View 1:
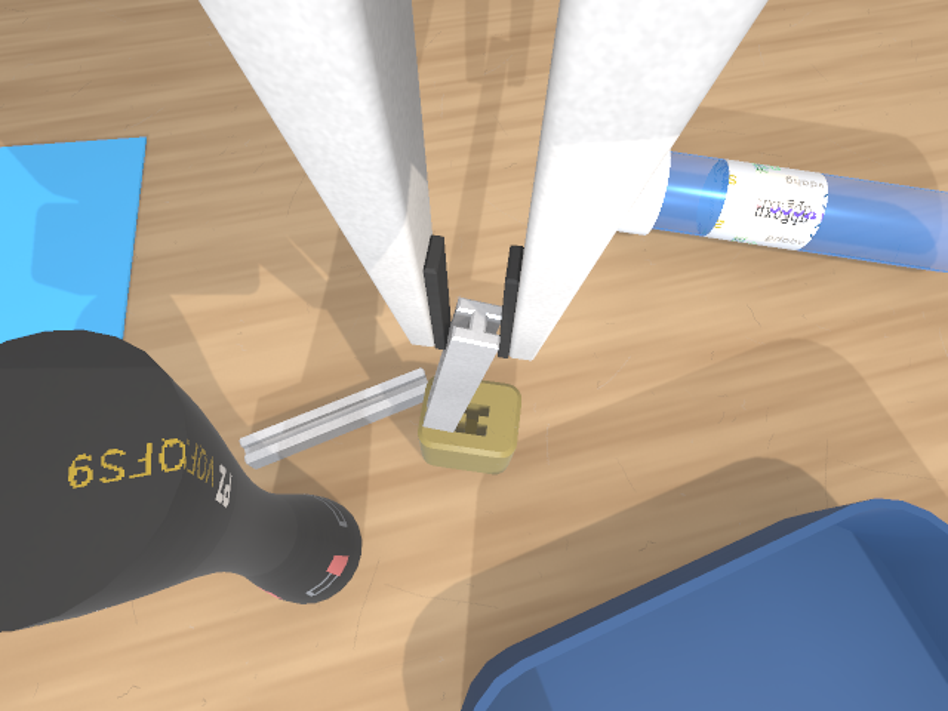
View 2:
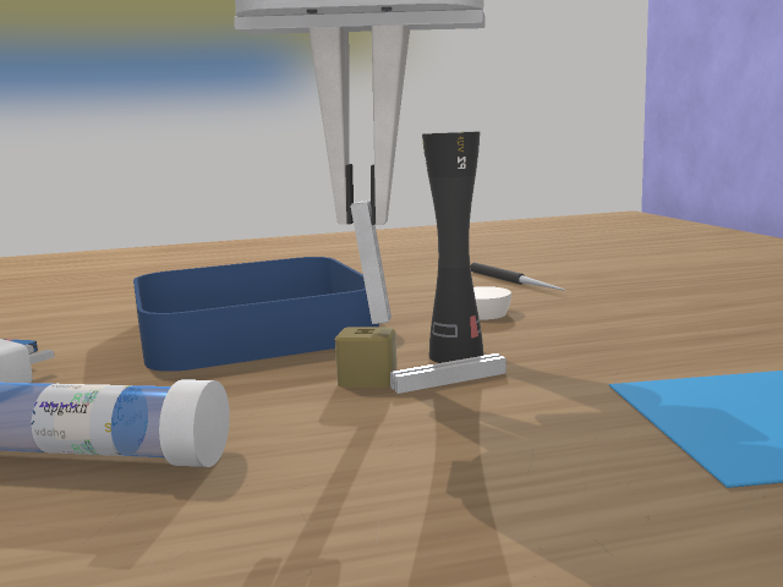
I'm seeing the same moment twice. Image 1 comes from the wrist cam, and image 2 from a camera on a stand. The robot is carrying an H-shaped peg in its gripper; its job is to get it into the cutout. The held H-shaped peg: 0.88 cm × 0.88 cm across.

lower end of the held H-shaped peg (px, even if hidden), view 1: [440, 415]
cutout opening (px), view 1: [472, 418]
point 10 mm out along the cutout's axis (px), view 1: [473, 408]
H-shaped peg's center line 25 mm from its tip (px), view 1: [451, 387]
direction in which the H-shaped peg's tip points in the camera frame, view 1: [-0.17, 0.37, 0.91]
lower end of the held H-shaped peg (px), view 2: [382, 321]
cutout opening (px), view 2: [364, 331]
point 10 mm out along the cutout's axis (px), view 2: [363, 312]
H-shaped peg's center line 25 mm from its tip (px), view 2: [373, 274]
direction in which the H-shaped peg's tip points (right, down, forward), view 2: [0.17, 0.96, 0.20]
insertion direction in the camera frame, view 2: [0.04, 0.97, 0.22]
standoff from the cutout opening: 5.0 mm
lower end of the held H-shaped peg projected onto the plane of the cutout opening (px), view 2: [382, 330]
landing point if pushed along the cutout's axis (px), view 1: [440, 420]

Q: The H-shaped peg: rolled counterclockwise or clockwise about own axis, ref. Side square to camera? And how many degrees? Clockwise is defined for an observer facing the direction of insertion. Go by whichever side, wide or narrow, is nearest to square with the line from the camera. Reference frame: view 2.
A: Hard to tell from this view: probably between 28.0 degrees clockwise and 7.0 degrees counterclockwise. A closer look or another angle would help.

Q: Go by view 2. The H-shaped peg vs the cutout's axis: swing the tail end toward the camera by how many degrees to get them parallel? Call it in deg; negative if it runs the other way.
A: +1.3

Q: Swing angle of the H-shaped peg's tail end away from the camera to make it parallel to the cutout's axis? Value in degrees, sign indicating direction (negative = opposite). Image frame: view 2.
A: -1.3

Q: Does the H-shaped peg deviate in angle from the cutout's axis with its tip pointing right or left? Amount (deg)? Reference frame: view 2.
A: 7.3 degrees right

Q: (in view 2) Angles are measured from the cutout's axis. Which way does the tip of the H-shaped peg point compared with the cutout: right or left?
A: Right

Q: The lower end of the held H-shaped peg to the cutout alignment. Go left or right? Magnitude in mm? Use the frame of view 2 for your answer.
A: 9.2 mm left

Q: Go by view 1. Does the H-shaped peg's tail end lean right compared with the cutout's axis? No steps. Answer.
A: yes

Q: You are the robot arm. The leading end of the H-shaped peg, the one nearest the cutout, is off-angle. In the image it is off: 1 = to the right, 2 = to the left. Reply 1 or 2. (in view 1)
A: 2

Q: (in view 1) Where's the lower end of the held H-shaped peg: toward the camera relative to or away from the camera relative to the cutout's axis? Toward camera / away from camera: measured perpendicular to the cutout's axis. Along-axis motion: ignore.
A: toward

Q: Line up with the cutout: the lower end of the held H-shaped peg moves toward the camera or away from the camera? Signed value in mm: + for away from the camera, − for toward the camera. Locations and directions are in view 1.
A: +0.7
